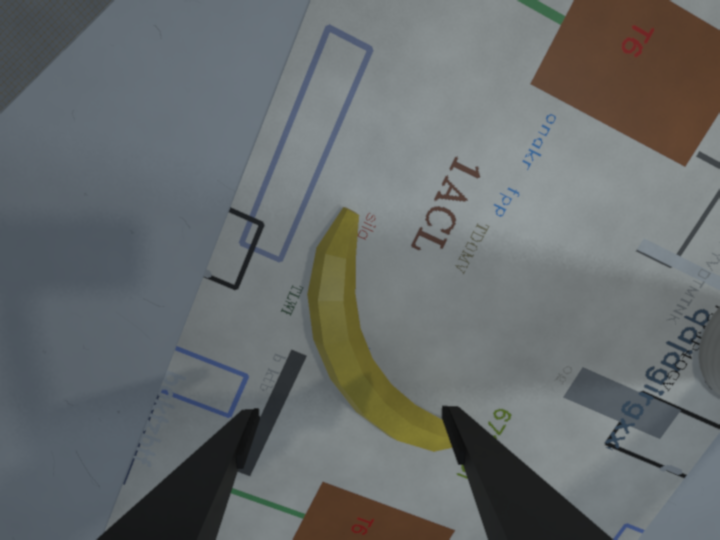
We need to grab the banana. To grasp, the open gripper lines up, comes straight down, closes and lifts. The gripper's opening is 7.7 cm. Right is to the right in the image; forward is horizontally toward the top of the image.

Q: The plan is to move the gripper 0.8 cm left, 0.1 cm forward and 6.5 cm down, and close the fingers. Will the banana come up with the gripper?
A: No.

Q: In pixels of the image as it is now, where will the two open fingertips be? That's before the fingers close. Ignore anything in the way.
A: (267, 345) and (403, 344)
